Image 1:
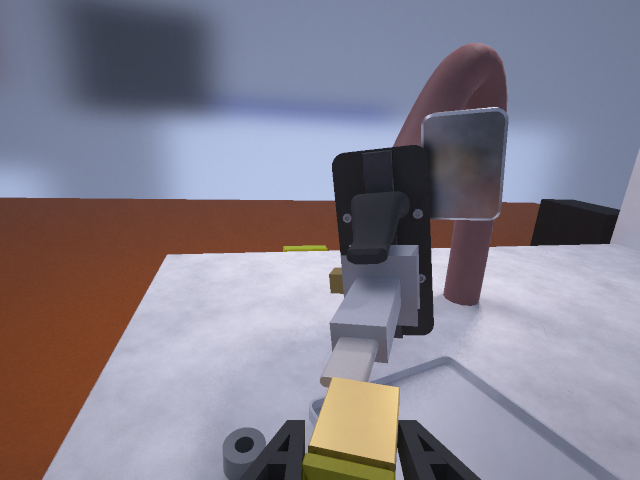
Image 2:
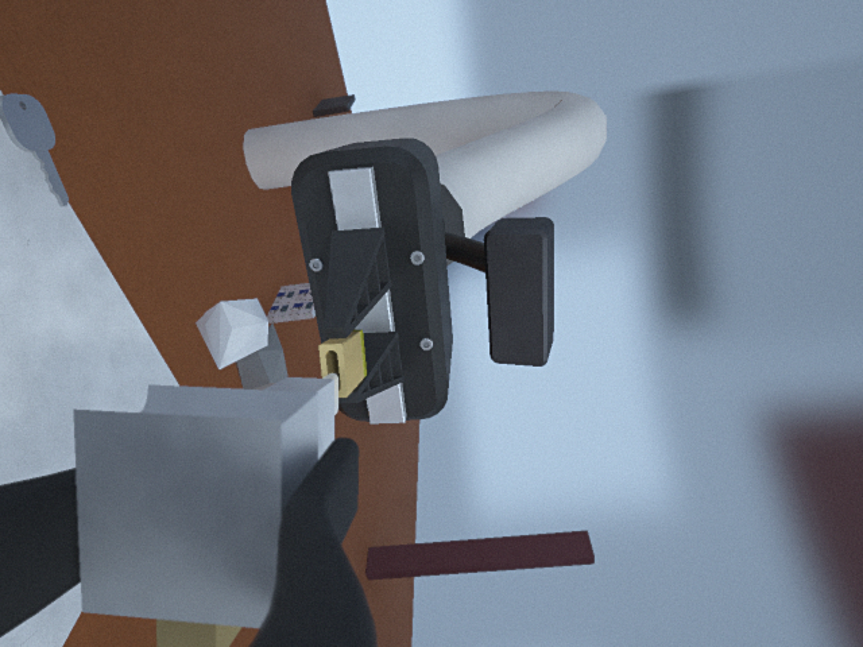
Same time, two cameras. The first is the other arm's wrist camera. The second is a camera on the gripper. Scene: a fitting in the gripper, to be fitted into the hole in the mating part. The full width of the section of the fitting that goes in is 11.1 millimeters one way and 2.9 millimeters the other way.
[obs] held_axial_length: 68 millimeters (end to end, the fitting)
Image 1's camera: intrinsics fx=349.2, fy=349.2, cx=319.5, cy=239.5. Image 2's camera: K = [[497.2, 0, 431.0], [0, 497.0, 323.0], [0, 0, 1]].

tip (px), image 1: (341, 384)
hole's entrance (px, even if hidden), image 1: (364, 394)
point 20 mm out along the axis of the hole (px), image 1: (374, 345)
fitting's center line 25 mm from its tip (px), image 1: (363, 329)
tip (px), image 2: (333, 393)
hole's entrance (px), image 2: (333, 371)
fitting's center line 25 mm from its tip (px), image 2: (299, 421)
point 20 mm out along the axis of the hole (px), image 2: (307, 393)
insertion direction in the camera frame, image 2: [0.10, -0.16, 0.98]
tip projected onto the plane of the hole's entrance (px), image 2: (335, 391)
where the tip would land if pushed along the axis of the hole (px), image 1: (340, 390)
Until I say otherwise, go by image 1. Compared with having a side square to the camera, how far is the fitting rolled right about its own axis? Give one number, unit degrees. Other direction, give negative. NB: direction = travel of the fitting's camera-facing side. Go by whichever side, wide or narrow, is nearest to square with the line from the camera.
-22
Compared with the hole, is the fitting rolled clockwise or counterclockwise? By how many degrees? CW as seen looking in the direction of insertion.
clockwise, 5°
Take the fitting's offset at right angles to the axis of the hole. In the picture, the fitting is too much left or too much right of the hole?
Too much left
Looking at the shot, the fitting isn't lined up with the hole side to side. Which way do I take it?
Right
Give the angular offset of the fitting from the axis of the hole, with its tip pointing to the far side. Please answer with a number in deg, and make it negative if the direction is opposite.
1
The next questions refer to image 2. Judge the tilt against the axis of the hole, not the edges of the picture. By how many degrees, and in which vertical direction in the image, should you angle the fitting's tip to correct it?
4° up
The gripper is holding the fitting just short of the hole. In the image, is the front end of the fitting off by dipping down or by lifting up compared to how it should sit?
down
